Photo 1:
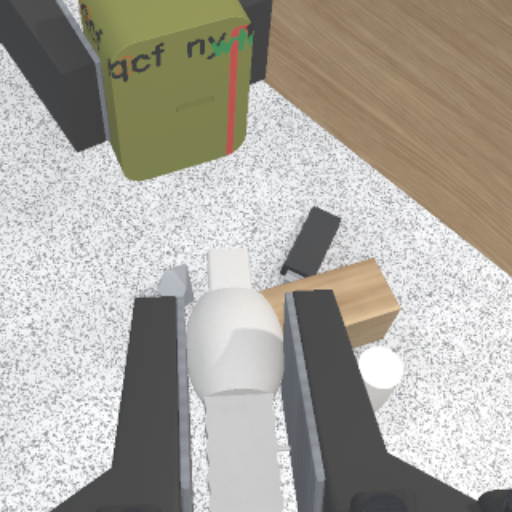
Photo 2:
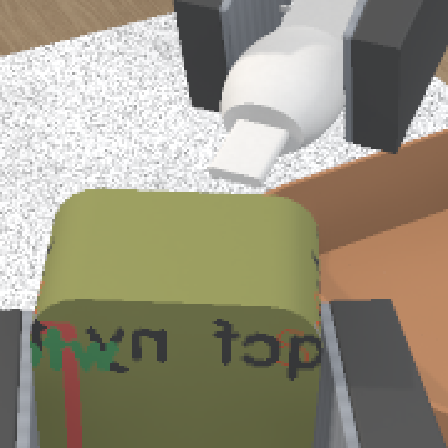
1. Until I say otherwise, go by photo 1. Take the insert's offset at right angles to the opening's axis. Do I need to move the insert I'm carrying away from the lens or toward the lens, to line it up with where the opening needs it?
I need to move it away from the lens.
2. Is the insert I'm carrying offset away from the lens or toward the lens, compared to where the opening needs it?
It's offset toward the lens.
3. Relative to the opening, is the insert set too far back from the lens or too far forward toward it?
Too far forward toward the lens, 1.4 mm.
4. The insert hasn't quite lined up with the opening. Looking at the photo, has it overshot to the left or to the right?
It has overshot to the left.
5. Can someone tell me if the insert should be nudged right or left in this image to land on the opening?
It should be nudged right.
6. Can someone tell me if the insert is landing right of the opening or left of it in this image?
It's landing left of it.
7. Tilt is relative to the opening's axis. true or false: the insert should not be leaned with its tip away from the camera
true
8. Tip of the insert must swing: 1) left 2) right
1
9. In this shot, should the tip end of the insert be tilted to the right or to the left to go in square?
It should be tilted to the left.
